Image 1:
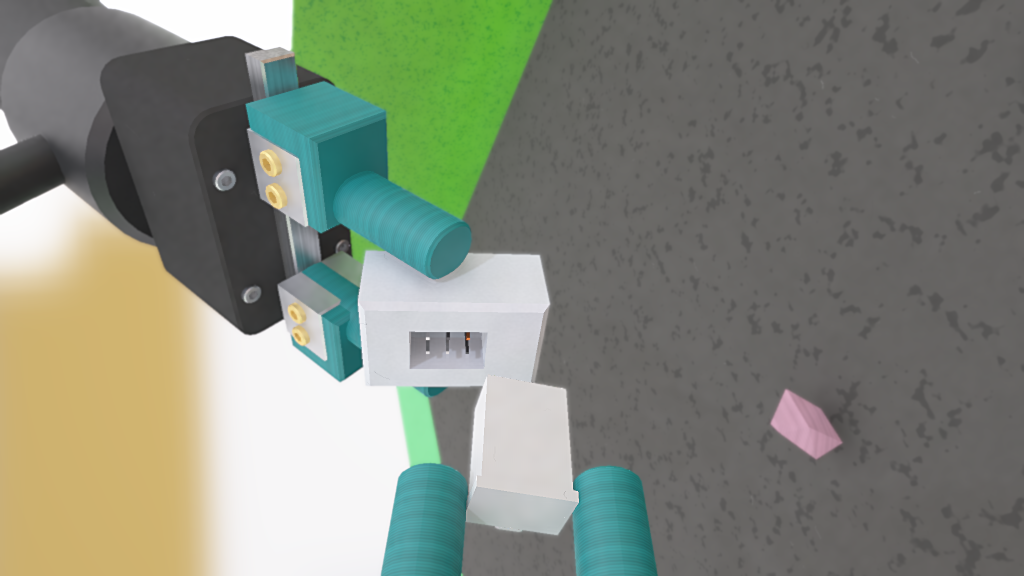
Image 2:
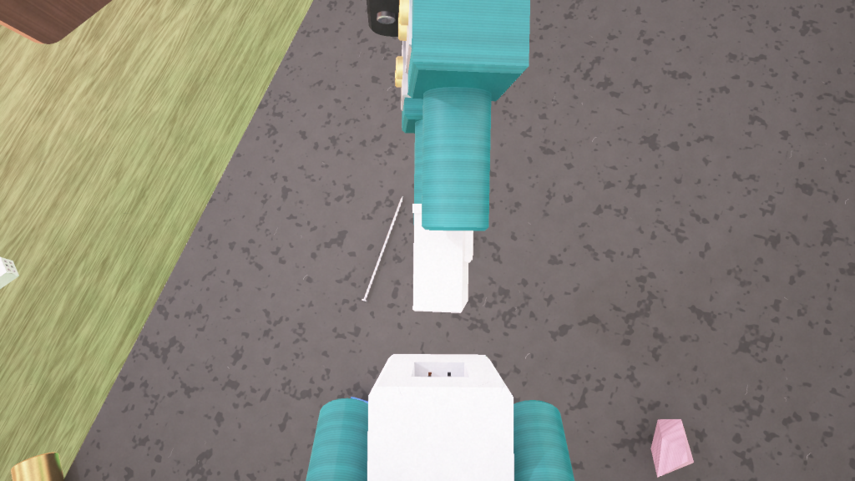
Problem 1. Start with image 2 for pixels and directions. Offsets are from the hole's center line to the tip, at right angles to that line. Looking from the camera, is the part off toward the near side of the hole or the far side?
Far side
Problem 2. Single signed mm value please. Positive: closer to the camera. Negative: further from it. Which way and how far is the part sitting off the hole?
-13.9
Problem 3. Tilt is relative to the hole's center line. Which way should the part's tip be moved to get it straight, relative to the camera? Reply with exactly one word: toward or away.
toward
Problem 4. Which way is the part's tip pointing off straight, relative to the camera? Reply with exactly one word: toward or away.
away
